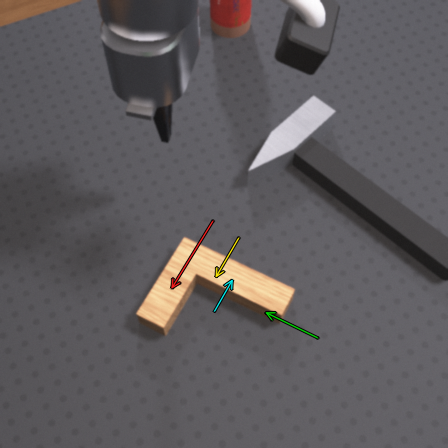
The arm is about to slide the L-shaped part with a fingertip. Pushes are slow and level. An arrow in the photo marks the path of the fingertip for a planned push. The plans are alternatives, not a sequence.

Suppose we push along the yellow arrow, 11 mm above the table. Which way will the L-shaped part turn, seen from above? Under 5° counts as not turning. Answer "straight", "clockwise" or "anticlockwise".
straight

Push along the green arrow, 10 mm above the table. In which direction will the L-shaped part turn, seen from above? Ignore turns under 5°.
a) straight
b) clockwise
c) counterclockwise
a
